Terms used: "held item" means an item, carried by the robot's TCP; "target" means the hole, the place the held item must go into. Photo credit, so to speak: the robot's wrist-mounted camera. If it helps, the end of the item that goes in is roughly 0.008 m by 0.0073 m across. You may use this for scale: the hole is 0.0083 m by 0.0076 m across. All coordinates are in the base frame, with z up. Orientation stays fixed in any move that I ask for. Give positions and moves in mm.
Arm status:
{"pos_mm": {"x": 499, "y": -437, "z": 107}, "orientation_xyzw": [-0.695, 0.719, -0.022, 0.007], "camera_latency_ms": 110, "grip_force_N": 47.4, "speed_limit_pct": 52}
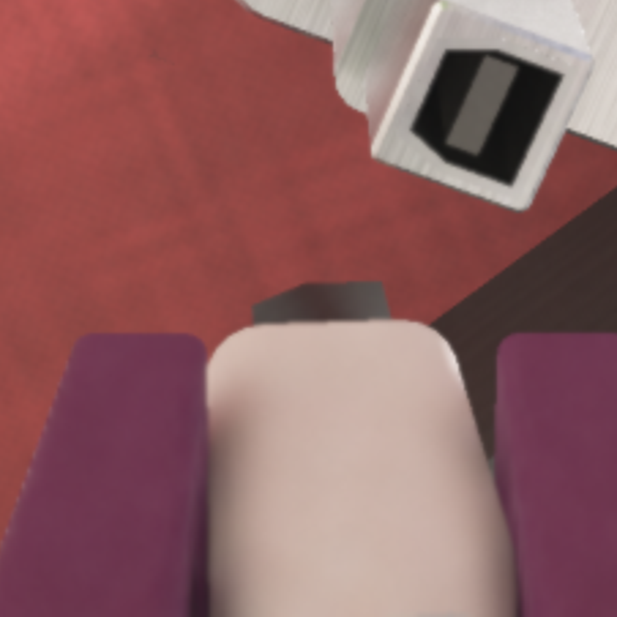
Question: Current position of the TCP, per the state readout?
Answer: {"x": 499, "y": -437, "z": 107}
